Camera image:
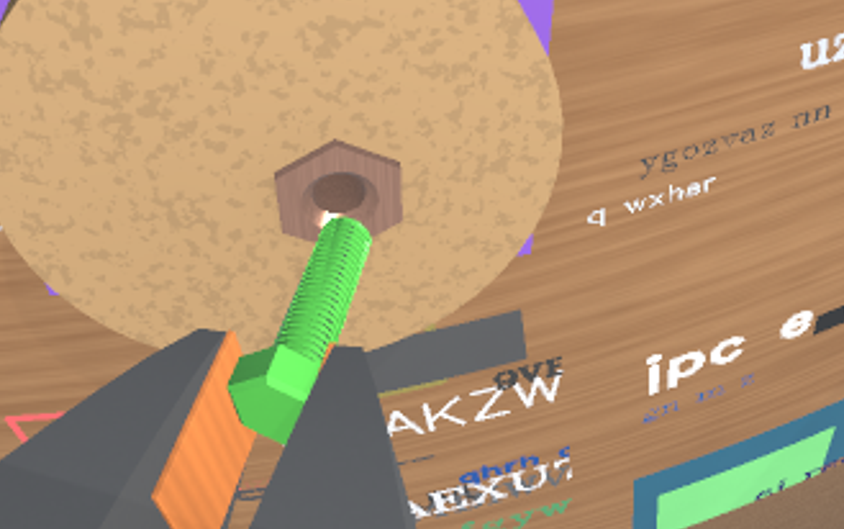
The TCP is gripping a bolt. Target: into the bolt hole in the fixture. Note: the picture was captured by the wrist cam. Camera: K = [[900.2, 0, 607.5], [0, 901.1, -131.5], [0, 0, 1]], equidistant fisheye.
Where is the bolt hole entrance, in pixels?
[340, 201]
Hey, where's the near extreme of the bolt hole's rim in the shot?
[336, 181]
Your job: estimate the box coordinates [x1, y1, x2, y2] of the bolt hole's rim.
[313, 181, 367, 221]
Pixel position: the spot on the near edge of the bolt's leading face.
[344, 216]
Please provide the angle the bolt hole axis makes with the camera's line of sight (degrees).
42 degrees
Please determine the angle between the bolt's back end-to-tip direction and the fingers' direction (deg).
0 degrees
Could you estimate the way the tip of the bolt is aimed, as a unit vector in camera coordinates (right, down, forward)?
[0.01, -0.28, 0.96]
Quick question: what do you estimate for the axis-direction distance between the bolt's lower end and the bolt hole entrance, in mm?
4.1 mm
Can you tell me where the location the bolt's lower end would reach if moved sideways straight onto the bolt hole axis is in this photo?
[343, 219]
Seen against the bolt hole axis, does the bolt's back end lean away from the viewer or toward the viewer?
toward
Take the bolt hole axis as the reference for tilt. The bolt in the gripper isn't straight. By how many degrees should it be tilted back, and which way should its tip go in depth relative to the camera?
6°, tip toward the camera
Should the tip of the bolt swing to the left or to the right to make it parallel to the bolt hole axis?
left
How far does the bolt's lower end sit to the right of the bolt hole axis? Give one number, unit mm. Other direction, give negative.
0.1
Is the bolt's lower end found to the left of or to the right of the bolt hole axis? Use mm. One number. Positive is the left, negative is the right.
-0.1
